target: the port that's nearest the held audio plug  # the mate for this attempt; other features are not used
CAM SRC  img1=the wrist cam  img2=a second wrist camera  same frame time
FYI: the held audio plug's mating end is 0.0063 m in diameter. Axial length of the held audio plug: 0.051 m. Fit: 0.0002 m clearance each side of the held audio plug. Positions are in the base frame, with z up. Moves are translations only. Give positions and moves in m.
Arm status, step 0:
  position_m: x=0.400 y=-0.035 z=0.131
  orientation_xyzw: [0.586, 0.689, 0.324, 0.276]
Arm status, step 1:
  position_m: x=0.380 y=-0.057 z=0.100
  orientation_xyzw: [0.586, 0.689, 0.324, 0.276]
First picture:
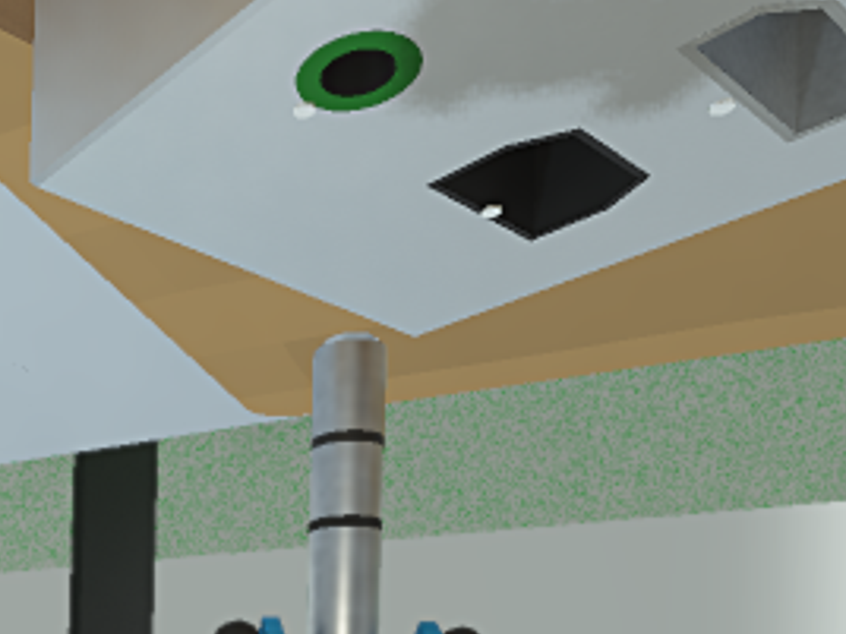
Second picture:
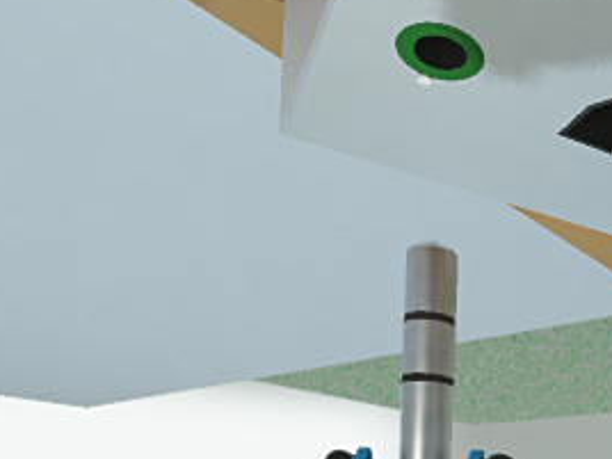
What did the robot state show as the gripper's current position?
x=0.380 y=-0.057 z=0.100
